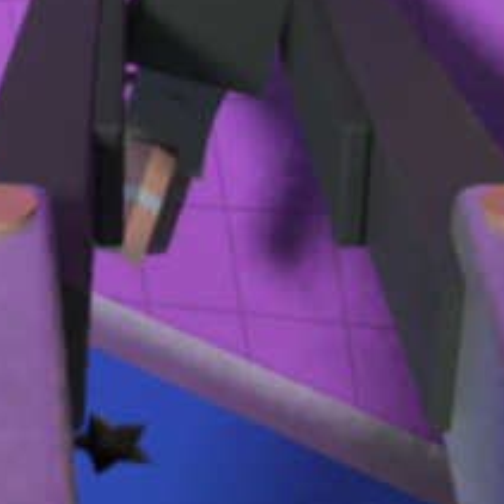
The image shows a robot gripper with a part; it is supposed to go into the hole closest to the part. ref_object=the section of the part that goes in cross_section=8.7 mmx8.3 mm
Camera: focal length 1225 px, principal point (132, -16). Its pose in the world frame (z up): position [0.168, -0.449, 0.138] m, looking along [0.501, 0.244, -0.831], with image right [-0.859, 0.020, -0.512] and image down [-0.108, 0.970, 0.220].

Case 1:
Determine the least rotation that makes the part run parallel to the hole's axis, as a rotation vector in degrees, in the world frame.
[-3, 0, 9]
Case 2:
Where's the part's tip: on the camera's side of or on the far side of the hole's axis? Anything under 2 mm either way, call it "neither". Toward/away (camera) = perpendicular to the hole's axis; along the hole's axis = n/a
far side
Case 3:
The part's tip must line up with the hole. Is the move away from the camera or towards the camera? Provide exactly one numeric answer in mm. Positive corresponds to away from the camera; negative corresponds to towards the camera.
-8
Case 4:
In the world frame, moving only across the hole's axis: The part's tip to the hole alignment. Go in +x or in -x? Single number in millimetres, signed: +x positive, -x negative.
-4
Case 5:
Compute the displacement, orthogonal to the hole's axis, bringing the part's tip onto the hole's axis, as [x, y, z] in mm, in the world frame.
[-4.3, 0.7, 6.3]
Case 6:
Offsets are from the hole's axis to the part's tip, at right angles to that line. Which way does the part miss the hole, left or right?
left
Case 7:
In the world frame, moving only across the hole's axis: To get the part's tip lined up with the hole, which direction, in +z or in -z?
+z
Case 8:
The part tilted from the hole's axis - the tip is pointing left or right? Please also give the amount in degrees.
left, 10 deg
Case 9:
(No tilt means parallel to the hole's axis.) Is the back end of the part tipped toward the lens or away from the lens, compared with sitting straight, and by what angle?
Toward the lens, 2°
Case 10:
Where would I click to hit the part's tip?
(125, 244)
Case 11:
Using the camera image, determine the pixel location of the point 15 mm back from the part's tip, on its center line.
(165, 126)
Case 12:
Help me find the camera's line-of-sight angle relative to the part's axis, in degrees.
58 deg
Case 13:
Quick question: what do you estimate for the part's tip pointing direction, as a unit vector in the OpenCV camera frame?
[-0.27, 0.90, 0.35]
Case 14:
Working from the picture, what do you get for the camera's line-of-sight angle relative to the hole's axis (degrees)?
51 deg
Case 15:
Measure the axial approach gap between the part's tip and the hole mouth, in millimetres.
20 mm
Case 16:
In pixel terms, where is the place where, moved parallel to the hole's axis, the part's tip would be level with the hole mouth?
(106, 397)
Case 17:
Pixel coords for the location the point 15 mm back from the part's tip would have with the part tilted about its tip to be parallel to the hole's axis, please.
(141, 119)
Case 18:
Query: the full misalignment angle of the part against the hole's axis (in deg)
10 deg
